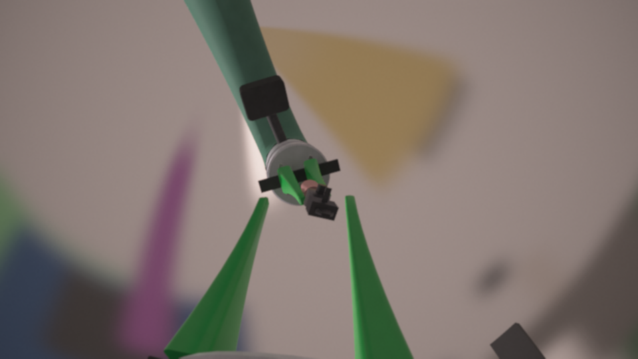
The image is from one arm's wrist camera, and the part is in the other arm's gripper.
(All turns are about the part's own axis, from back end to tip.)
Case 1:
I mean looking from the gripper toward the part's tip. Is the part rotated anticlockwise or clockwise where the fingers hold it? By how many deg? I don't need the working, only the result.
Anticlockwise, 31°
